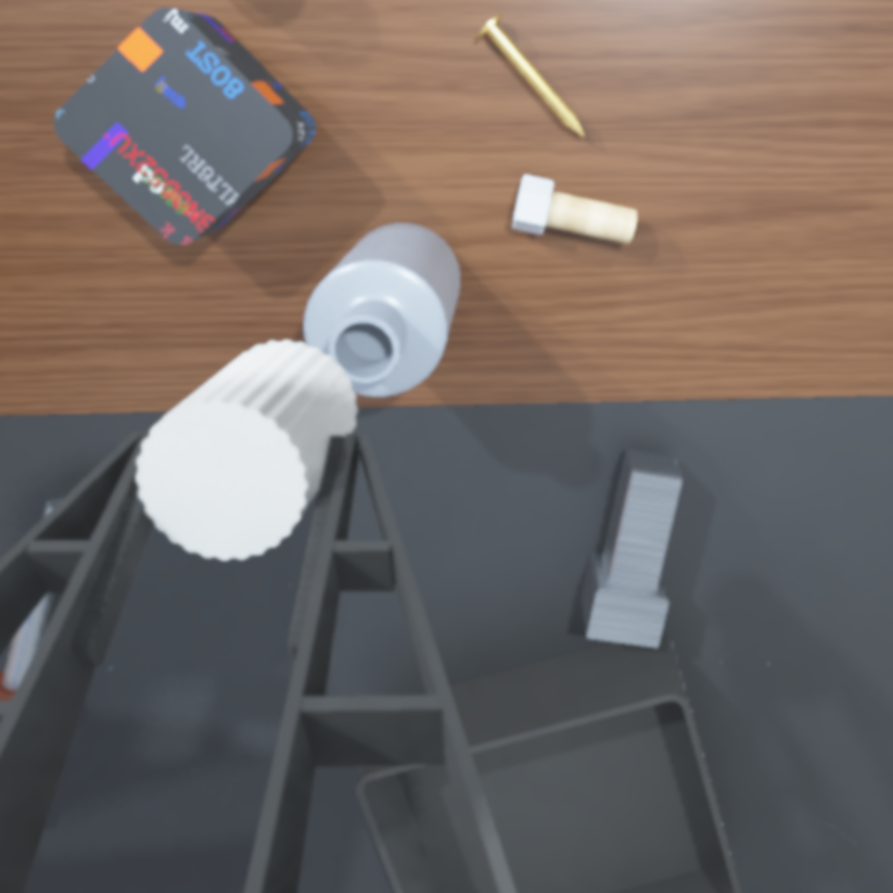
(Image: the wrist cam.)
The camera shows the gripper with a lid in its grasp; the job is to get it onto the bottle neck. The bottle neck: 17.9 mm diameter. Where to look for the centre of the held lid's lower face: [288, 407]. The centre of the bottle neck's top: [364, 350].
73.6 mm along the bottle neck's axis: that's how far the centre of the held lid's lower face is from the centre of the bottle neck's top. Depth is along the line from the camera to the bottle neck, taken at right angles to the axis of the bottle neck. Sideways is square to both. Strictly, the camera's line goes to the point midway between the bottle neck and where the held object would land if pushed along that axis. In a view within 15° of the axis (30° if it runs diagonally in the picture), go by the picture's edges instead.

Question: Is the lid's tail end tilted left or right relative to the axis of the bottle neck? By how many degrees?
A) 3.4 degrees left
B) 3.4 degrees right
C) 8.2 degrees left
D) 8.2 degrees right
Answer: A
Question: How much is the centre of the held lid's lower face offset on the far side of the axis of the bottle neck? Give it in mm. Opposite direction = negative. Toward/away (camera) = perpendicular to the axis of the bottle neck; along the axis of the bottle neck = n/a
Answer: -11.2
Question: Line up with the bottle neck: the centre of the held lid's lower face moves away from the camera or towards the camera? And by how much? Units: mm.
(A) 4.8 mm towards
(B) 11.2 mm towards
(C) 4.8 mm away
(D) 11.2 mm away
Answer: D
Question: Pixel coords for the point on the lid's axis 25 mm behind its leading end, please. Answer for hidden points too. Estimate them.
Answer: [233, 467]
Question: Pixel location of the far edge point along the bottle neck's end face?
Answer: [346, 378]
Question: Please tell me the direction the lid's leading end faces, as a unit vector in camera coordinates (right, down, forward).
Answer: [0.01, -0.21, 0.98]
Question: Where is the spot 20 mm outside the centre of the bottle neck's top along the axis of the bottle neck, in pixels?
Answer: [349, 376]
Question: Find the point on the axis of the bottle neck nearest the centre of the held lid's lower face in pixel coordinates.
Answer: [292, 479]
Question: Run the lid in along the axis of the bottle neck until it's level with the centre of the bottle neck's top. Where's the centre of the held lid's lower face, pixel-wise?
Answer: [362, 299]
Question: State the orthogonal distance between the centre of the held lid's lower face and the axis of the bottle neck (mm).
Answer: 13.2 mm
